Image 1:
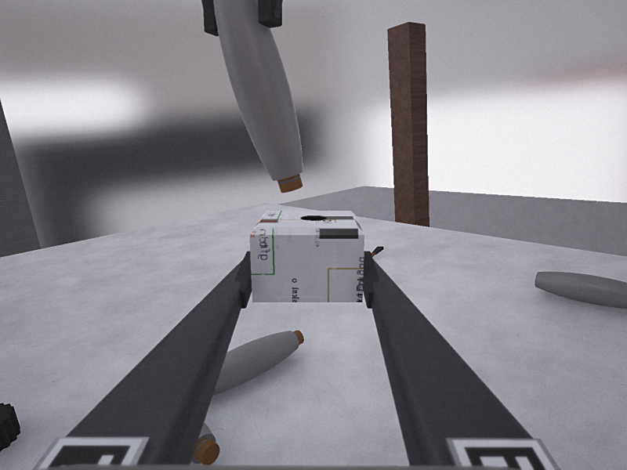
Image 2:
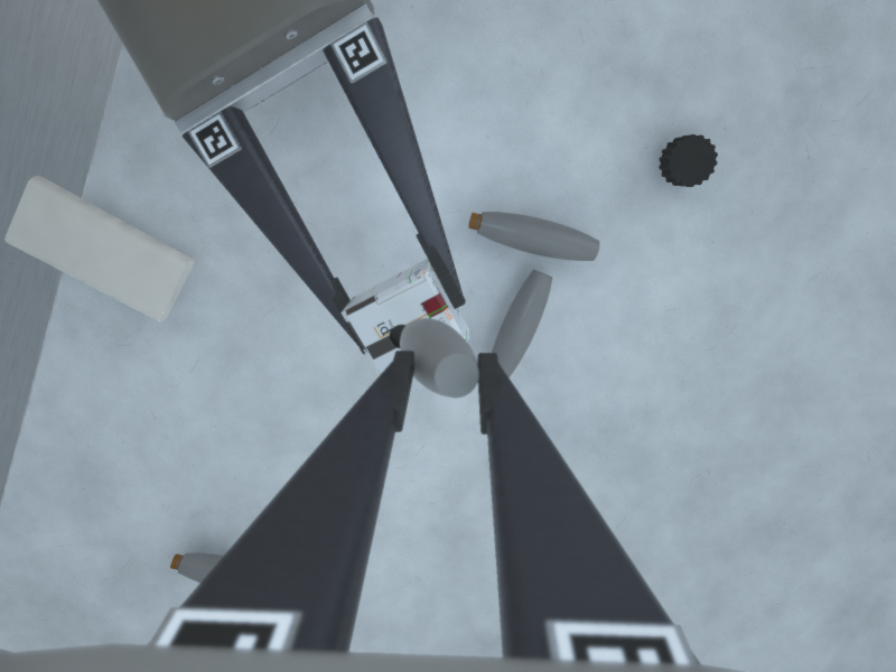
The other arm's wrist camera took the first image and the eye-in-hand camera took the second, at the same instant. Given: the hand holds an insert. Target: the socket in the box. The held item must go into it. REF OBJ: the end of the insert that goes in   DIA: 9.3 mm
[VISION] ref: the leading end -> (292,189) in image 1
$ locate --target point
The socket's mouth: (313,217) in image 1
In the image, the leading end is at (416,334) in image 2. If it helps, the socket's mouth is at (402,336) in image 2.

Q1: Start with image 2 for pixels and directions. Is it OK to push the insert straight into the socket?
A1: Not yet. Swing the insert's tail end 10° left and 13° away from the camera, pivoting on its leading end. Shift the insert 5.3 mm left and 7.0 mm away from the camera. Then slide it straight in.
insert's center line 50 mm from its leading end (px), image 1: (252,59)
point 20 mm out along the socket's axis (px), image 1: (313,168)
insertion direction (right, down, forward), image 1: [0.00, 0.97, 0.25]
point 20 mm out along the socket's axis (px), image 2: (397,352)
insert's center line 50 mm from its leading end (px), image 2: (439,358)
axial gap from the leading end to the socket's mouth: 12.0 mm
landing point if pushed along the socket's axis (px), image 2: (418,325)
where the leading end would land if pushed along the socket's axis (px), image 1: (292,218)
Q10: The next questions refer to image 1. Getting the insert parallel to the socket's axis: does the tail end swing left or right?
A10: right
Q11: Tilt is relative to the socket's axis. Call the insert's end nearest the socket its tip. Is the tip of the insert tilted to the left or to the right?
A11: The tip is tilted to the right.
